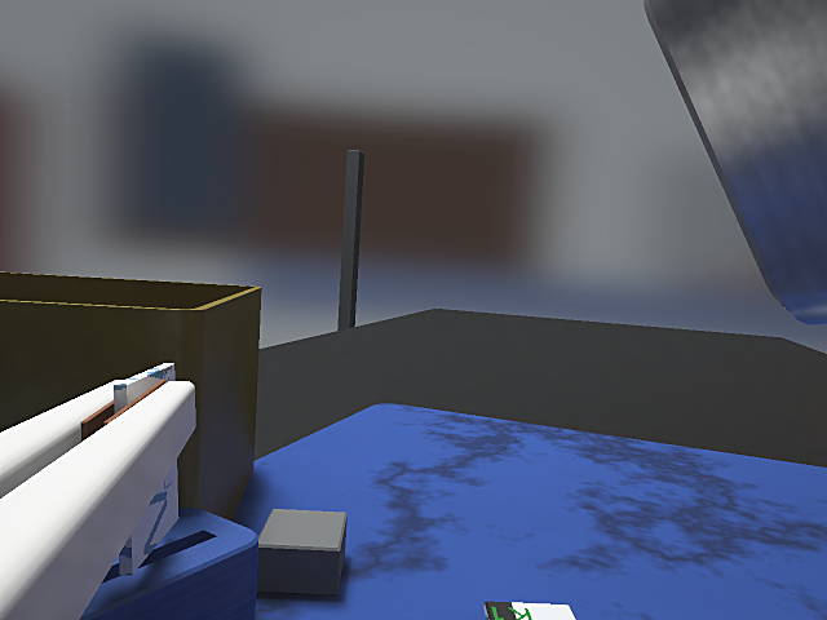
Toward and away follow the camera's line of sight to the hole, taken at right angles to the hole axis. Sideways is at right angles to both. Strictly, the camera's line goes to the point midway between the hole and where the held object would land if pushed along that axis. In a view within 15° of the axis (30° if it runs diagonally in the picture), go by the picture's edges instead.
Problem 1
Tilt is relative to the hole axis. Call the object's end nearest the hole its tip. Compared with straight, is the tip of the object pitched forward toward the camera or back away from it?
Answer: The tip is pitched forward toward the camera.
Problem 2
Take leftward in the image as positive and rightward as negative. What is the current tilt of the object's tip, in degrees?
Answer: -3°
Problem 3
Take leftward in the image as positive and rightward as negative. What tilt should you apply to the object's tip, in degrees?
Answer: 3°
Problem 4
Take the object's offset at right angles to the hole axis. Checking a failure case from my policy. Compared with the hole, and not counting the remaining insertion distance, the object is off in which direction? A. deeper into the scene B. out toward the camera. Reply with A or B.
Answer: B
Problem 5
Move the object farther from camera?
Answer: Yes
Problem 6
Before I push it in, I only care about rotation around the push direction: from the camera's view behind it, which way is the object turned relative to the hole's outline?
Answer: Counterclockwise
